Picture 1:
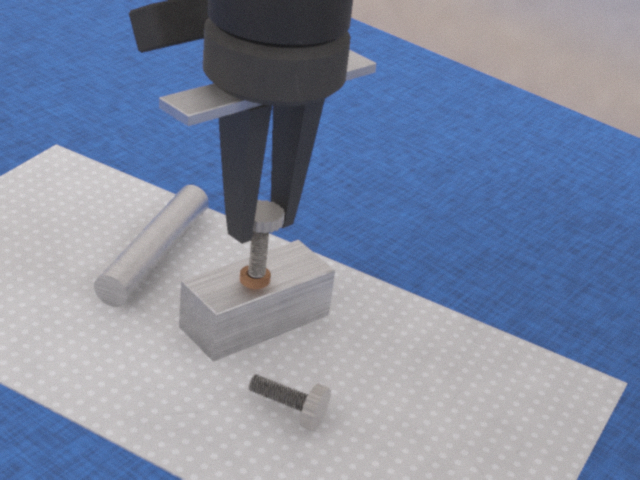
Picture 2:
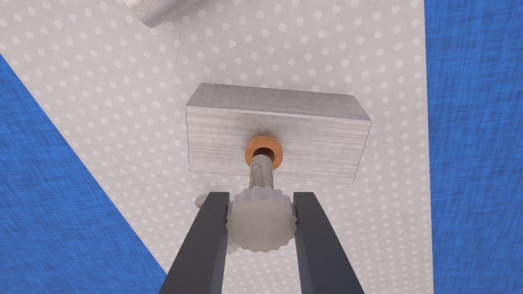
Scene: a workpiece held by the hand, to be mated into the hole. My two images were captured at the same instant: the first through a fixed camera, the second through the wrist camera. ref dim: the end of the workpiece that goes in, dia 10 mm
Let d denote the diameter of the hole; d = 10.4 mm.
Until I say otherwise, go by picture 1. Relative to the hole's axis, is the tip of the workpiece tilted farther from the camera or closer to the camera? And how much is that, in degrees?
3 degrees closer
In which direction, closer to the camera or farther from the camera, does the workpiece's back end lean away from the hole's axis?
Farther
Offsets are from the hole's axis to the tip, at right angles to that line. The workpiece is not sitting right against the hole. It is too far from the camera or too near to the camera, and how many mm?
Too near to the camera, by 2 mm.
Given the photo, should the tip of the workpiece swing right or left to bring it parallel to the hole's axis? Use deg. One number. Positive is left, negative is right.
0
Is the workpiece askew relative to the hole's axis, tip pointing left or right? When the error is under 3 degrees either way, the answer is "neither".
neither
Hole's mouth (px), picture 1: (255, 273)
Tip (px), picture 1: (256, 273)
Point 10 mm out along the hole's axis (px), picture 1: (256, 259)
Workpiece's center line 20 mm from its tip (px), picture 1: (259, 242)
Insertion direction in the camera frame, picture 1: [-0.11, 0.82, 0.56]
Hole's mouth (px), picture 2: (263, 156)
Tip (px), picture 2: (261, 163)
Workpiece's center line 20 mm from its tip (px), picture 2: (261, 189)
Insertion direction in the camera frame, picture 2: [0.03, -0.50, 0.86]
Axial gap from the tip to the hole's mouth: 2 mm
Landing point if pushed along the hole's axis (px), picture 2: (261, 160)
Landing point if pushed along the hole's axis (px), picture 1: (256, 276)
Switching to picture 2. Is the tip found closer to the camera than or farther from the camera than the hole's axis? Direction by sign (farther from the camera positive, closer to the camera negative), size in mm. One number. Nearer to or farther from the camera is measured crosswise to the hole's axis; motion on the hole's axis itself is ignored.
+2
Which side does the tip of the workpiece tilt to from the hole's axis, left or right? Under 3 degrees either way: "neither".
neither
